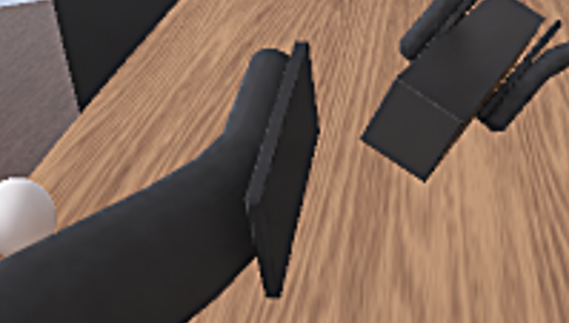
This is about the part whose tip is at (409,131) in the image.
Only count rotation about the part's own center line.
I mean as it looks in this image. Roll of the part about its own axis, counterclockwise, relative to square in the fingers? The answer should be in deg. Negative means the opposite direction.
7

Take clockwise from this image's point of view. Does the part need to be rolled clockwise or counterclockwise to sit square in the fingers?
Clockwise

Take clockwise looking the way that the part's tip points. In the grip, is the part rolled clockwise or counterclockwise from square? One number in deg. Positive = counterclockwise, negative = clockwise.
-7
